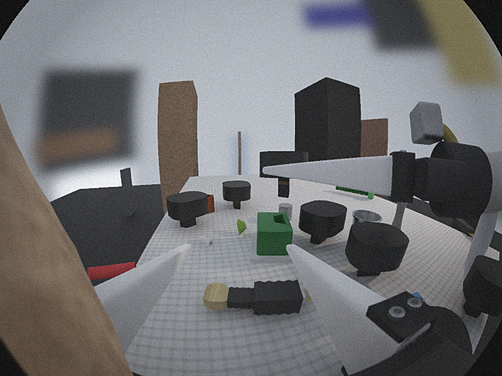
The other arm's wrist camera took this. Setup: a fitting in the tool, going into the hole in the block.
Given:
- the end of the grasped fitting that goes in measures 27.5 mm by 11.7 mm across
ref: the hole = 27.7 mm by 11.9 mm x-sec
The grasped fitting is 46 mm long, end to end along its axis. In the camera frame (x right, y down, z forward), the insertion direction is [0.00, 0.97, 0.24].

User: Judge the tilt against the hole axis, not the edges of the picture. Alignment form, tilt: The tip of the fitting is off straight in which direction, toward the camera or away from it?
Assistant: The tip is off straight by 6° toward the camera.
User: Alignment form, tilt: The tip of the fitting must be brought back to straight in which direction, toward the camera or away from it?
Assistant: The tip must be brought back 6° away from the camera.
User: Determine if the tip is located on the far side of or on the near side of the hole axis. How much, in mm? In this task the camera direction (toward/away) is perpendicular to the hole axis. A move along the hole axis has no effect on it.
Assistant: Hard to tell from this view: probably between 11.0 mm to the near side and 2.0 mm to the far side. A closer look or another angle would help.
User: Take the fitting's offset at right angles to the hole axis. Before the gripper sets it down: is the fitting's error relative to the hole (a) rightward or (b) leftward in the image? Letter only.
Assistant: a
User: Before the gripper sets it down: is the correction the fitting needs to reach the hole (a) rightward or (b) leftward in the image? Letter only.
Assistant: b
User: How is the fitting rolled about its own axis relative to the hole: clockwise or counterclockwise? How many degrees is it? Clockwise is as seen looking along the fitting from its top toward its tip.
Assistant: clockwise, 12°
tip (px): (283, 195)
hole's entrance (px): (278, 218)
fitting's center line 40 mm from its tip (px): (284, 158)
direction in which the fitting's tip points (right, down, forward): [0.00, 0.99, 0.12]
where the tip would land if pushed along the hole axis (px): (282, 219)
